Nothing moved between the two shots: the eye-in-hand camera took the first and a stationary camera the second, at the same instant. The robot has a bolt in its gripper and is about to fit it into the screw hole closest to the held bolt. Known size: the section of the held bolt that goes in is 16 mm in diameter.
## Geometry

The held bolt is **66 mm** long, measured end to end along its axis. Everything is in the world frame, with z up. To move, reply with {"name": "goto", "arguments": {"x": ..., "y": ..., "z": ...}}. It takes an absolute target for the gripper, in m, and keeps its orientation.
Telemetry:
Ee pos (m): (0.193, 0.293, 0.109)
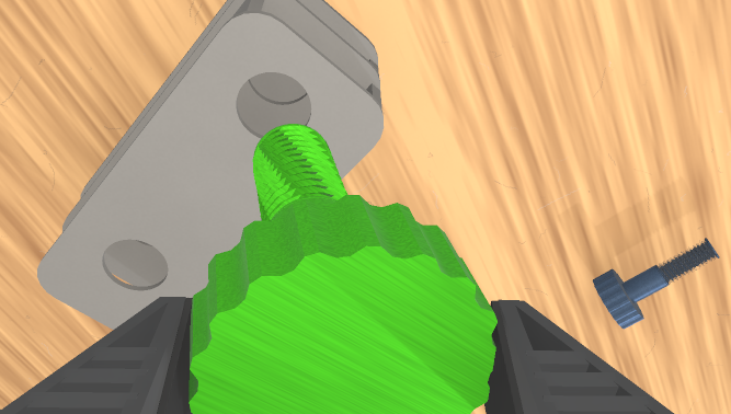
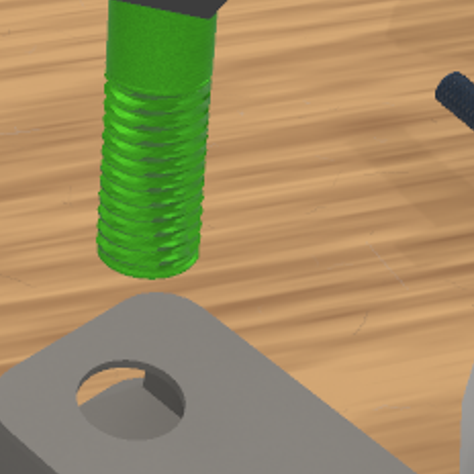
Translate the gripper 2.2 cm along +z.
{"name": "goto", "arguments": {"x": 0.193, "y": 0.293, "z": 0.131}}
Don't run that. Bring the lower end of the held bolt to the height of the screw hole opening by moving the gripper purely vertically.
{"name": "goto", "arguments": {"x": 0.193, "y": 0.293, "z": 0.083}}
